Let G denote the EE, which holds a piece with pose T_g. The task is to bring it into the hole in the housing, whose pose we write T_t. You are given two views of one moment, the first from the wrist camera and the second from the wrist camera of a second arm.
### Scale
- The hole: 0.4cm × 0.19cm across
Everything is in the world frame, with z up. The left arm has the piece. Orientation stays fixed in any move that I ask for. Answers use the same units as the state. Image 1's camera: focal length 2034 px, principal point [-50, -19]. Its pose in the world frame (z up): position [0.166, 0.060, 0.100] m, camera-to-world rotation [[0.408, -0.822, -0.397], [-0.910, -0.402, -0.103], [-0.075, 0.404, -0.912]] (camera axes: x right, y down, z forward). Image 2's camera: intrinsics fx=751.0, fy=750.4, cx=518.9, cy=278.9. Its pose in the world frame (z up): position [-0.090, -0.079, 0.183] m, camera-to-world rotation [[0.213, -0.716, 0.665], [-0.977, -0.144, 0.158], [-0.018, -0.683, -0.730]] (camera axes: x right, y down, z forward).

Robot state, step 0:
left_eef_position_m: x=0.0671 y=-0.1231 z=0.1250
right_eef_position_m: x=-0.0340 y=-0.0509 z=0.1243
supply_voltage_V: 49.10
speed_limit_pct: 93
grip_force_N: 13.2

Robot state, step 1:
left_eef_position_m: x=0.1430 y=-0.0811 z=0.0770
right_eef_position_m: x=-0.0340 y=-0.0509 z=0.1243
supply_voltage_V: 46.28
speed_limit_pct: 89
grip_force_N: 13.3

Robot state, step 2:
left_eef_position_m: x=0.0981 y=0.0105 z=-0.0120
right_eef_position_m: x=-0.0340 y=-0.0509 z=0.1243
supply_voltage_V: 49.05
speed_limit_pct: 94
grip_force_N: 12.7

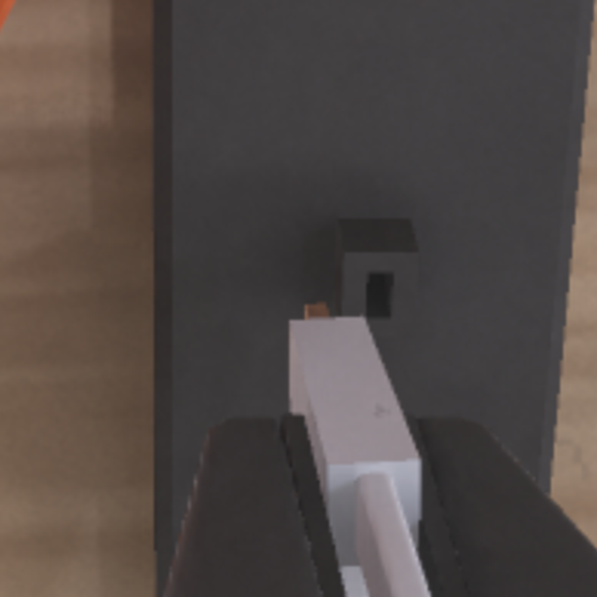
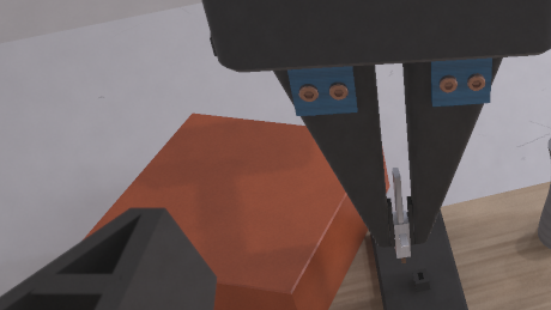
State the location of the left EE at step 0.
x=0.0671 y=-0.1231 z=0.1250

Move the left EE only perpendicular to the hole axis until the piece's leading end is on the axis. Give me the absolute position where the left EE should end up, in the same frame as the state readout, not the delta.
x=0.0983 y=0.0044 z=-0.0120

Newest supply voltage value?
49.05 V

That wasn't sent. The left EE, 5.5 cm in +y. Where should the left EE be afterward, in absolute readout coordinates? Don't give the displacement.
x=0.0981 y=0.0655 z=-0.0120
